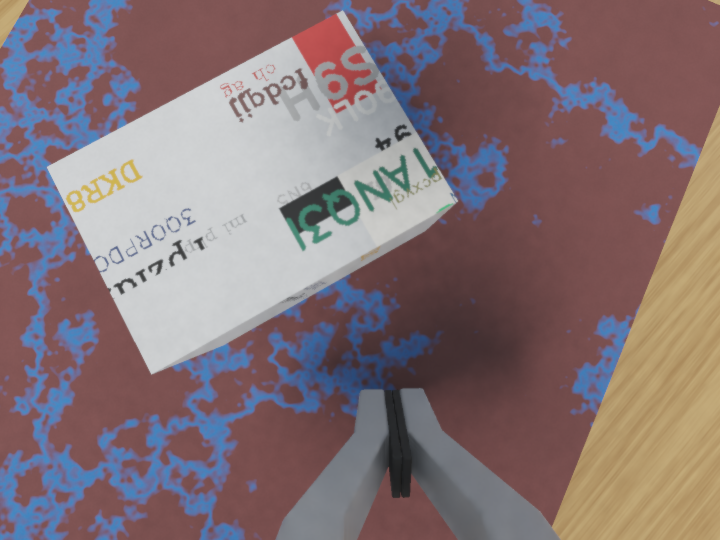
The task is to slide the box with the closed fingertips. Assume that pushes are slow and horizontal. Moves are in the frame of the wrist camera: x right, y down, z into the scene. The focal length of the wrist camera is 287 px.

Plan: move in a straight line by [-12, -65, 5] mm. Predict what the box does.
It slides, and turns counterclockwise by about 20° (seen from above).

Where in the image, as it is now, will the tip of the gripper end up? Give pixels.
[356, 223]
